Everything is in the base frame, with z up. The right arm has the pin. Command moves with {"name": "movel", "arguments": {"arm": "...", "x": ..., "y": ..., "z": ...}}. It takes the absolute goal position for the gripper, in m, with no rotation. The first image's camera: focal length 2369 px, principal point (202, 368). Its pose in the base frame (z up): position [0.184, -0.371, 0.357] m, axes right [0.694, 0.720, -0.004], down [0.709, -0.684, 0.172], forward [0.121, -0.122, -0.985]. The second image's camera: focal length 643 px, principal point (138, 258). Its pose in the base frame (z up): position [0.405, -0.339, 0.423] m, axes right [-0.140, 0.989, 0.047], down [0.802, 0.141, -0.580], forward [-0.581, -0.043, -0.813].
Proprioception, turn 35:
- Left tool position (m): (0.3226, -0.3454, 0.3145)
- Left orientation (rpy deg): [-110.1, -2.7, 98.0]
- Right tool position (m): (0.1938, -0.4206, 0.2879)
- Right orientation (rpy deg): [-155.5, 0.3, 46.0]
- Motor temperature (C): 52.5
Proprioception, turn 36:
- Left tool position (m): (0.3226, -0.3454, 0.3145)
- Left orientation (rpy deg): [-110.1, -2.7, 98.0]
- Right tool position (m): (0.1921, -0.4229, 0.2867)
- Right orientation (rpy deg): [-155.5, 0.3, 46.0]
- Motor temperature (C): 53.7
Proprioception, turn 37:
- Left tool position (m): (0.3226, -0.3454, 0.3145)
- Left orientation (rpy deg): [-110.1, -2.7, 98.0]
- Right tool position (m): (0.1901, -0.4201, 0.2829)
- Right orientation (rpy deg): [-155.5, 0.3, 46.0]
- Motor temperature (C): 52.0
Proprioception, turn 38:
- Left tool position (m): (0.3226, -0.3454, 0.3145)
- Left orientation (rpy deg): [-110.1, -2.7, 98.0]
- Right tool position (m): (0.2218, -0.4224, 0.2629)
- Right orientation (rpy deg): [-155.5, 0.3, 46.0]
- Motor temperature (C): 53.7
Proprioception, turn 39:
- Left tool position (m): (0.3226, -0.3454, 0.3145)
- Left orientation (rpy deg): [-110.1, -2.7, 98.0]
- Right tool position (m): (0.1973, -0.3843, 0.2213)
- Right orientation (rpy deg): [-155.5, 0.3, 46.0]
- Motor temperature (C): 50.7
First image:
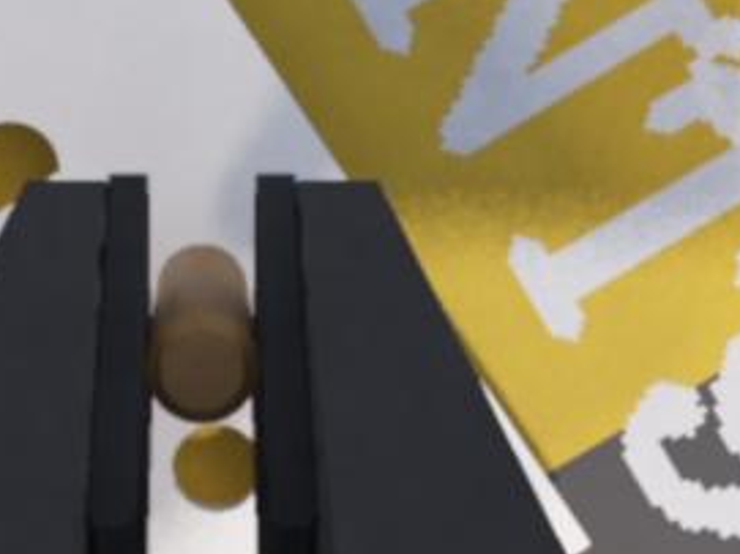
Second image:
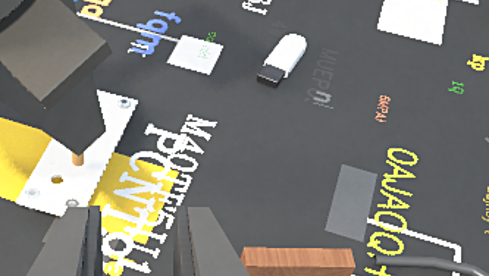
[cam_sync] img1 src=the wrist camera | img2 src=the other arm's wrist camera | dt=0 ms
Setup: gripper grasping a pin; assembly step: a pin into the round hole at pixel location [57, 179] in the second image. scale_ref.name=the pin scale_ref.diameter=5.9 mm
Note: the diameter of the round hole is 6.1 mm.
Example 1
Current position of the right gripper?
(0.1973, -0.3843, 0.2213)
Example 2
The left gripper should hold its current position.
{"name": "movel", "arguments": {"arm": "left", "x": 0.3226, "y": -0.3454, "z": 0.3145}}
